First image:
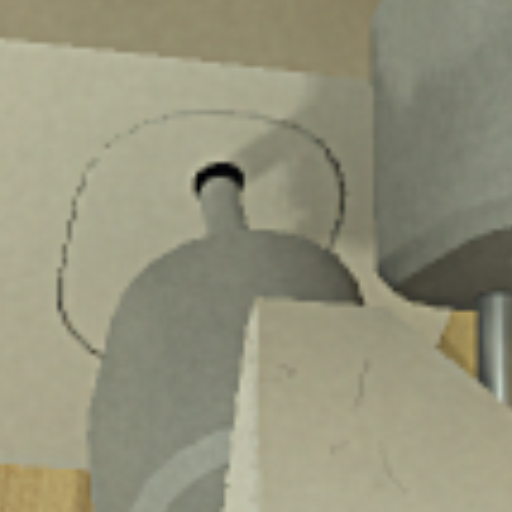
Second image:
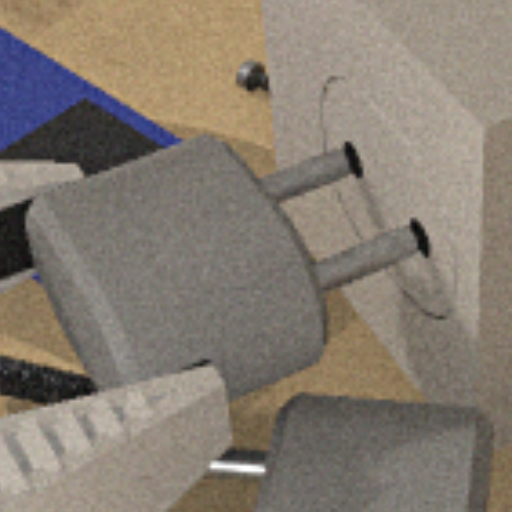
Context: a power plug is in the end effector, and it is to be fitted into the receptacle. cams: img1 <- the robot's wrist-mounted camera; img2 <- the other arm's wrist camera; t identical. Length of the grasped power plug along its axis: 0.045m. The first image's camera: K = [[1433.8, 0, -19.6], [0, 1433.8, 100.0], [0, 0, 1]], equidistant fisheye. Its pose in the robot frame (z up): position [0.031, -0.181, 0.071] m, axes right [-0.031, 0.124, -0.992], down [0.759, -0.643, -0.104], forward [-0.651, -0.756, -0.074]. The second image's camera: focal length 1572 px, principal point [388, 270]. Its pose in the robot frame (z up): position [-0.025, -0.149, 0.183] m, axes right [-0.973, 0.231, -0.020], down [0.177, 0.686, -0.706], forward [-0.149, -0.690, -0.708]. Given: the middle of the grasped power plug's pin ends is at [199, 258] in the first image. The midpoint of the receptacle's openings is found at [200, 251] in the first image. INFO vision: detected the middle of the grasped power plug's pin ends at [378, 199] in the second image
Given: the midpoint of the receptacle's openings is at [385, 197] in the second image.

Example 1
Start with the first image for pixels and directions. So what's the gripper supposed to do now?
It's lined up and straight, so guide it straight in.
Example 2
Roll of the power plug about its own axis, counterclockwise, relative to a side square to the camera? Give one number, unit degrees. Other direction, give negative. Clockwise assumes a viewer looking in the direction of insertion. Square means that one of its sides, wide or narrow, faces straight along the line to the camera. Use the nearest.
-21
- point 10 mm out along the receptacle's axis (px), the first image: [211, 310]
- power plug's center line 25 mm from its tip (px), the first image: [230, 417]
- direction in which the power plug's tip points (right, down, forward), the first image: [0.00, -0.54, 0.84]
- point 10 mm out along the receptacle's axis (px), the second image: [323, 223]
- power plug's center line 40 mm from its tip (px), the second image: [114, 305]
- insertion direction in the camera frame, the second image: [0.87, -0.37, 0.34]
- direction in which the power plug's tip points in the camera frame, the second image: [0.86, -0.37, 0.34]
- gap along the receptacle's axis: 1.1 mm
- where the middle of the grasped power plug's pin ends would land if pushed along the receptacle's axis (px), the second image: [385, 196]
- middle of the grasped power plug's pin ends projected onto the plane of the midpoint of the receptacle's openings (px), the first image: [198, 252]
